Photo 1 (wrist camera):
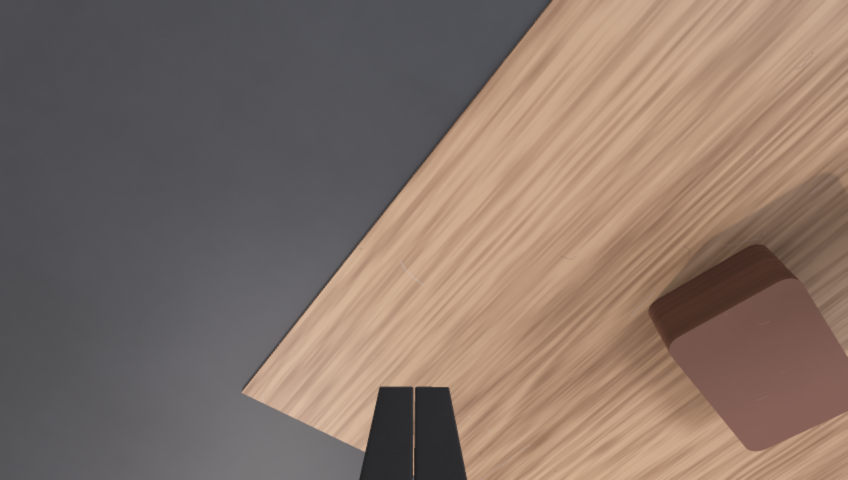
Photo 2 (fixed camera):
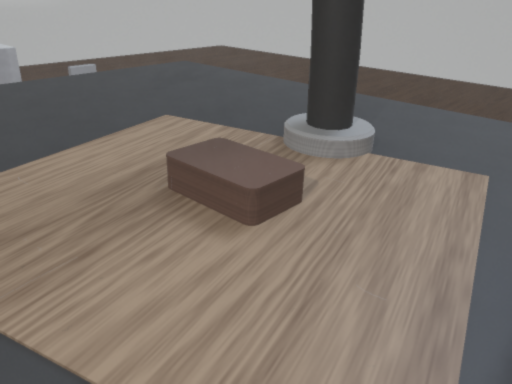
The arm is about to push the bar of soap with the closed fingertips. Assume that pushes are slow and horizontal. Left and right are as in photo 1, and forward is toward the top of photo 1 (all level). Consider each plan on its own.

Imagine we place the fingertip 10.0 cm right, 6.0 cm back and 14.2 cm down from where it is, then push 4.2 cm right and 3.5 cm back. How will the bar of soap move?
It slides along with almost no turn.

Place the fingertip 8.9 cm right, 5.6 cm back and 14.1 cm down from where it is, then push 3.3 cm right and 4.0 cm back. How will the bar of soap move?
It slides, and turns counterclockwise by about 10° (seen from above).

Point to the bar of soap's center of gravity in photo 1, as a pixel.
[756, 353]

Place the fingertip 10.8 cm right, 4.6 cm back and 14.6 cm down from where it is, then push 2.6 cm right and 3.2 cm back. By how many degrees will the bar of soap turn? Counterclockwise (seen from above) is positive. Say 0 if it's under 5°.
0

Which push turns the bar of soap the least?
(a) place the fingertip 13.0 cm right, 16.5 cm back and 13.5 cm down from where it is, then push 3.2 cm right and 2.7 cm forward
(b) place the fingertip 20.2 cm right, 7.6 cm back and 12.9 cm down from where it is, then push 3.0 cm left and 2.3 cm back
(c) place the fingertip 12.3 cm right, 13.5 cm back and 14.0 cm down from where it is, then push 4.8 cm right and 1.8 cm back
(b)

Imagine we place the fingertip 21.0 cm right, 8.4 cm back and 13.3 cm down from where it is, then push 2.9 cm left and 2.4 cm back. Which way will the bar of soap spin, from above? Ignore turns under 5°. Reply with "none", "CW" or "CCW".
CW

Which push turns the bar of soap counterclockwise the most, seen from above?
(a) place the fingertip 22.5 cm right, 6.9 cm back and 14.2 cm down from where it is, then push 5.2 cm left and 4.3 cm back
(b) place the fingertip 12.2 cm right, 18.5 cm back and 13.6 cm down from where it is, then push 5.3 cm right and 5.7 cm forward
(b)

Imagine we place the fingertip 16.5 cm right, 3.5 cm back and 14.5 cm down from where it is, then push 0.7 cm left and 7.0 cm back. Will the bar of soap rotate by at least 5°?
Yes.

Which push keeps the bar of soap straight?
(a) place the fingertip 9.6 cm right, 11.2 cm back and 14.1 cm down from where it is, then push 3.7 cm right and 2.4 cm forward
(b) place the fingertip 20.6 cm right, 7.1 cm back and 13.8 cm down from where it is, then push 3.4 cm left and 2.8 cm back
(b)
